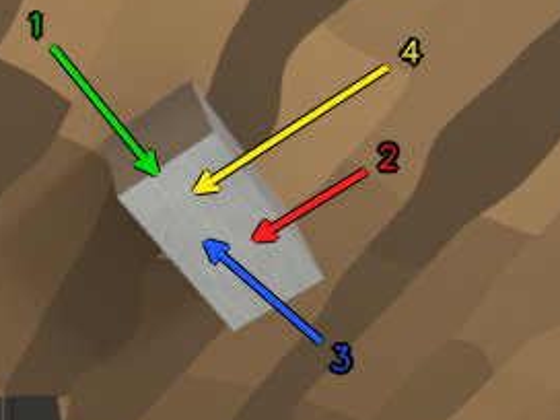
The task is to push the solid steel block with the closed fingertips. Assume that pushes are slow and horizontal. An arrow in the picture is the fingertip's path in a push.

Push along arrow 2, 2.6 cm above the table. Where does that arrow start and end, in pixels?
From (364, 172) to (256, 238)

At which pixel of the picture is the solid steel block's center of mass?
(212, 207)

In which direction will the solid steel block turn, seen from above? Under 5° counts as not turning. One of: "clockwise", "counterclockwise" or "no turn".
clockwise
